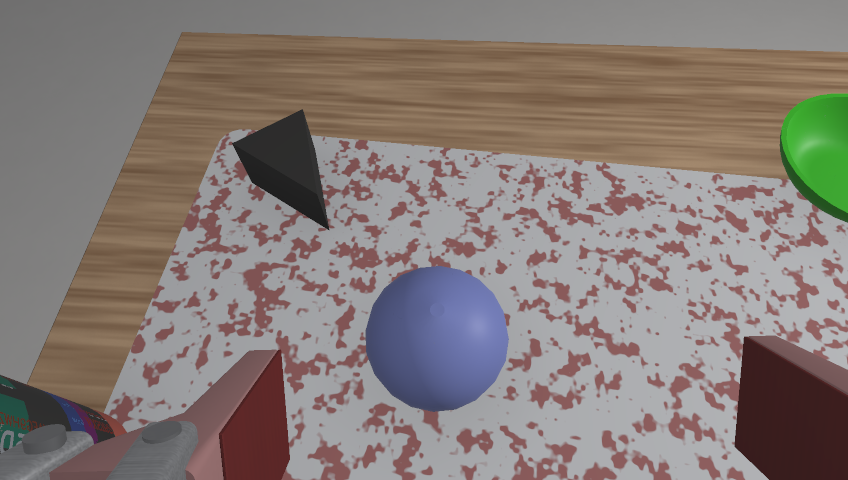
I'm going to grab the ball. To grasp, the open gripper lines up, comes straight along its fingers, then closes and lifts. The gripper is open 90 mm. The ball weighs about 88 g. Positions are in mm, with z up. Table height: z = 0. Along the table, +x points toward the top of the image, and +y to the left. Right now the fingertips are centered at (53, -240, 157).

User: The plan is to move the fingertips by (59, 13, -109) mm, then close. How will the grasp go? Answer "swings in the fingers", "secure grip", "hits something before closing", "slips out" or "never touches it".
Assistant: secure grip

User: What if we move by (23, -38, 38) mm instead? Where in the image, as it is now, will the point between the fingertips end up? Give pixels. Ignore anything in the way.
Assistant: (775, 189)

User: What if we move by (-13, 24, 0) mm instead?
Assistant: (391, 473)

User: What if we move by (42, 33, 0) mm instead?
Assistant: (359, 221)
